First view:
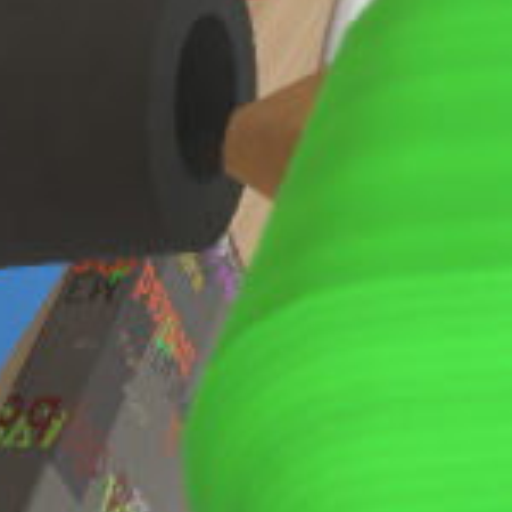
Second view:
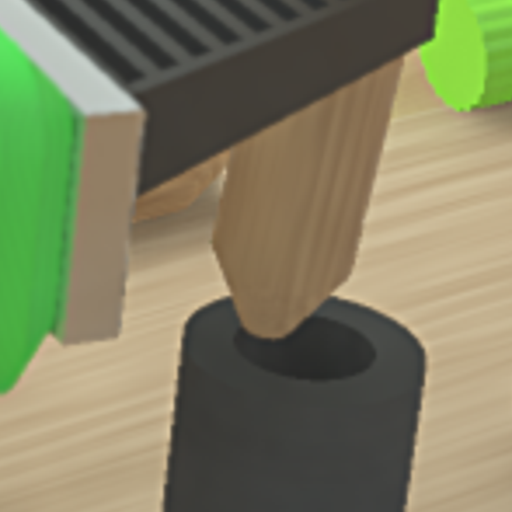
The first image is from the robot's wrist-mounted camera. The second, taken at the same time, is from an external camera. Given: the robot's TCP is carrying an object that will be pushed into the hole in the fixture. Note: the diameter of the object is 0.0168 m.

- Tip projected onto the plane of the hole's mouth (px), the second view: x=261, y=356
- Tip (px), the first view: x=232, y=141
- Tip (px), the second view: x=265, y=324
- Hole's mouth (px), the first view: x=208, y=97
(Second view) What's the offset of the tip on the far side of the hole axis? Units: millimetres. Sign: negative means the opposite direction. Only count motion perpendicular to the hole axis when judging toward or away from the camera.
-4
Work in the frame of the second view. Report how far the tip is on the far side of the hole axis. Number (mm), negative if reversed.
-4
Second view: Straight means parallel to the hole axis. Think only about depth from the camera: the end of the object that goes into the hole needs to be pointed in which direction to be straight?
Toward the camera
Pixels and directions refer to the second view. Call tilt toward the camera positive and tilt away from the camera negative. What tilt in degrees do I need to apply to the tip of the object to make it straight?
+6°
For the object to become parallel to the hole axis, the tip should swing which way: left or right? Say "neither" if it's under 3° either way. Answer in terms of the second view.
Right
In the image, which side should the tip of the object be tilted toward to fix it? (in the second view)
Right
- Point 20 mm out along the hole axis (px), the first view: x=401, y=80
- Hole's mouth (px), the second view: x=304, y=346
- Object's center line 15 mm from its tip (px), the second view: x=291, y=216
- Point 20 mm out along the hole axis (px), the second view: x=325, y=192
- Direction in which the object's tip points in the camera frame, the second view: [-0.20, 0.89, 0.40]
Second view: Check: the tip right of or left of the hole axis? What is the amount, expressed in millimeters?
5 mm left
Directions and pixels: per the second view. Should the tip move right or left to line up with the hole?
Right
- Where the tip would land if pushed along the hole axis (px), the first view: x=189, y=145
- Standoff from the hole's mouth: 4 mm
